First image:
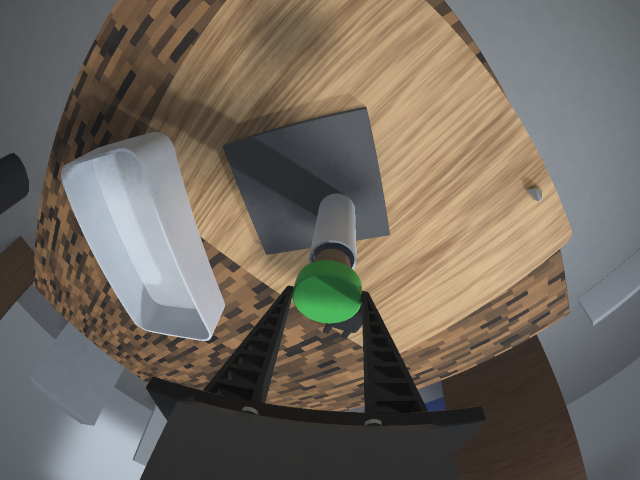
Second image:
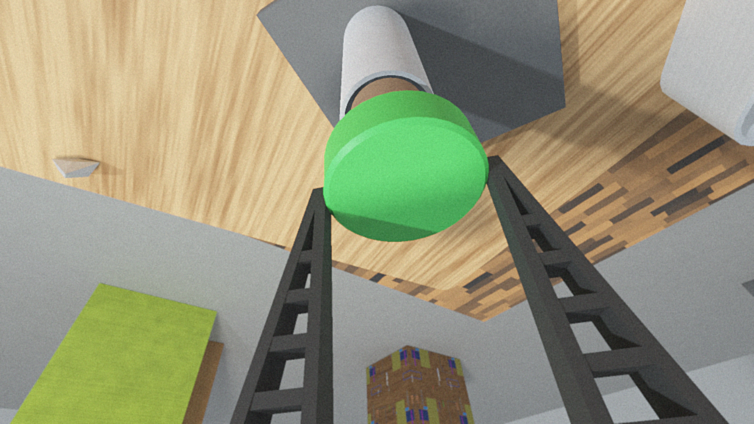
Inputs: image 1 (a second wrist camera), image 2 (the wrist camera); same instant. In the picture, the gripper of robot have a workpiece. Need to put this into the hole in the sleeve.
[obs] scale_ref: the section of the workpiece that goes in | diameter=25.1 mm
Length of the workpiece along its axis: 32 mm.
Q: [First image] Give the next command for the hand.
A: Swing the workpiece's back end 2° to the right and 2° further from the camera, pivoting on its leading end. Shift the workpiece 1.9 mm nearer to the camera. Then guide it straight in.
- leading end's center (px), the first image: [332, 263]
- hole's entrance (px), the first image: [332, 260]
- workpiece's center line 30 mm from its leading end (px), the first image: [326, 298]
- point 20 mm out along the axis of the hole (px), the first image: [330, 283]
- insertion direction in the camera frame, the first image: [0.11, -0.54, 0.84]
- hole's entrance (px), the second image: [388, 119]
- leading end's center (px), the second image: [388, 114]
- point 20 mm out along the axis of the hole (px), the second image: [395, 161]
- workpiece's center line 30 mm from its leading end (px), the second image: [405, 187]
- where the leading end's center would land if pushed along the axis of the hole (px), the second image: [388, 113]
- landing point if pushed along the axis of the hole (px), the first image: [332, 262]
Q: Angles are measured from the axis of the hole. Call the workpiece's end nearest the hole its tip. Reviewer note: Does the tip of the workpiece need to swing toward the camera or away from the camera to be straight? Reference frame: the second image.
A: The tip needs to swing 2° away from the camera.
